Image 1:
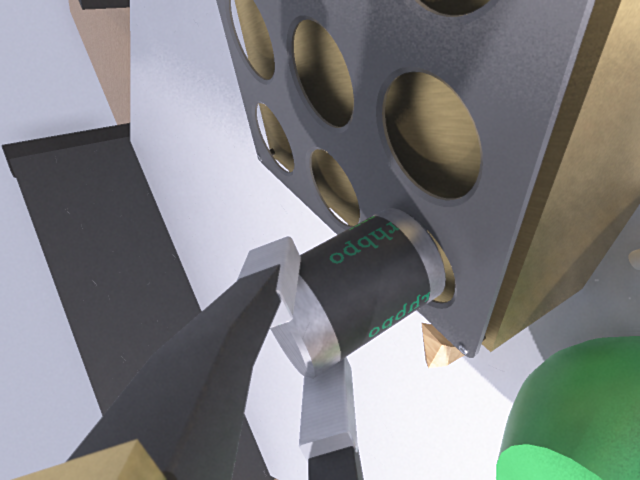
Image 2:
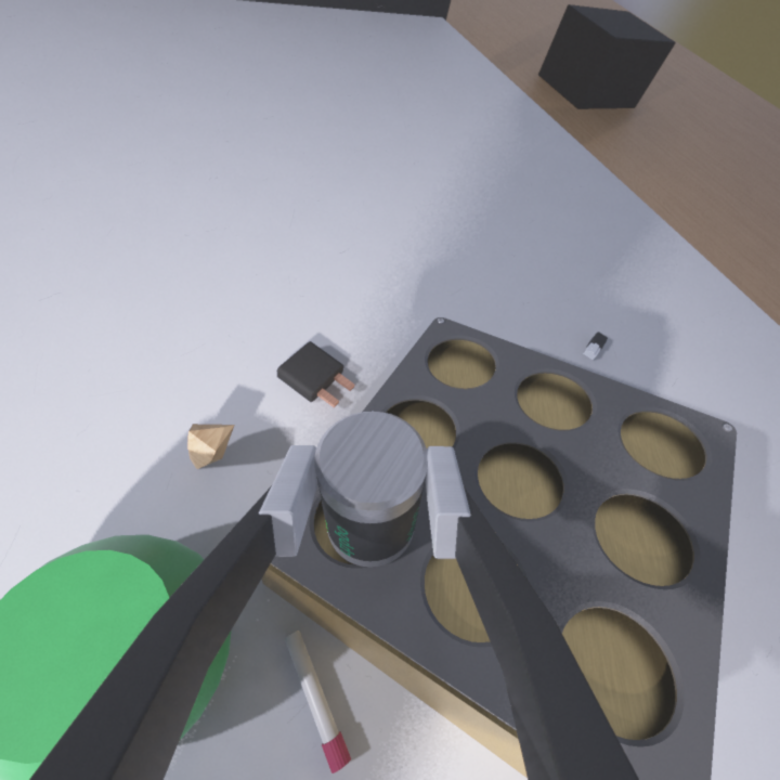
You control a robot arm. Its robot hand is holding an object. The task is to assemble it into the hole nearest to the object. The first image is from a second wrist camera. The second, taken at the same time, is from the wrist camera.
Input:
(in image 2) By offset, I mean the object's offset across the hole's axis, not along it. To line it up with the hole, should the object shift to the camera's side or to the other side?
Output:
the other side
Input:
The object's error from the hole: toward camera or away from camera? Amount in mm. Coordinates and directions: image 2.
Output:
Toward camera, 4.8 mm.
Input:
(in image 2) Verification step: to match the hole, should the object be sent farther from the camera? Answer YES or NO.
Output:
YES
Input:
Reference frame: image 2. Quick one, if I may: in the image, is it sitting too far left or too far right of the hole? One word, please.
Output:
right
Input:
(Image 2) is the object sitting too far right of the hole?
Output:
yes
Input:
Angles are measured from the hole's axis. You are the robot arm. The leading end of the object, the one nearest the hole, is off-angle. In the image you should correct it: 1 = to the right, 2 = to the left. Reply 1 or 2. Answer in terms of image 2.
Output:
1
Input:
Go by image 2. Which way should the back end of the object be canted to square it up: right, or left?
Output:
It should be canted left.
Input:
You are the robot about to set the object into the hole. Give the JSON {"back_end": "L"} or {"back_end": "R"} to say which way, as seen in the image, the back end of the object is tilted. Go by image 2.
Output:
{"back_end": "R"}
